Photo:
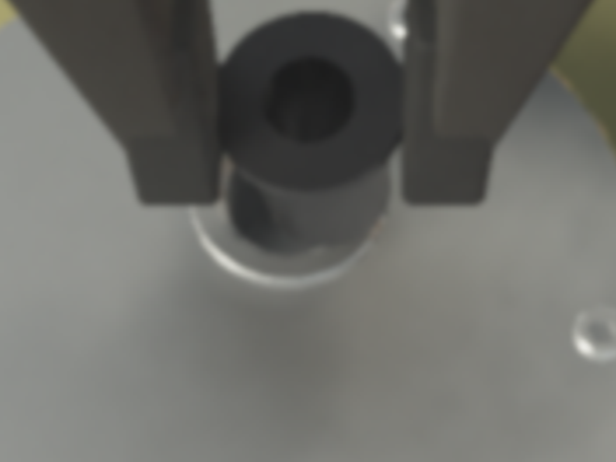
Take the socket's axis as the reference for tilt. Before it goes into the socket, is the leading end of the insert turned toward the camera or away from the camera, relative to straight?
away
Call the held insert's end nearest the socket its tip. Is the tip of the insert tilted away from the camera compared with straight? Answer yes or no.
yes
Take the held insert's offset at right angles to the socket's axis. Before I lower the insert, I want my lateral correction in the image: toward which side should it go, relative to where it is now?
The left.
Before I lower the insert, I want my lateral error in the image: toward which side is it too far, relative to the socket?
The right.
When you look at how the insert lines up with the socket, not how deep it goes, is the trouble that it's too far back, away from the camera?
No
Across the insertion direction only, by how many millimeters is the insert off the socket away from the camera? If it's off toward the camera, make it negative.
-1 mm
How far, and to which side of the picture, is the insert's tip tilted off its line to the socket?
4° to the right
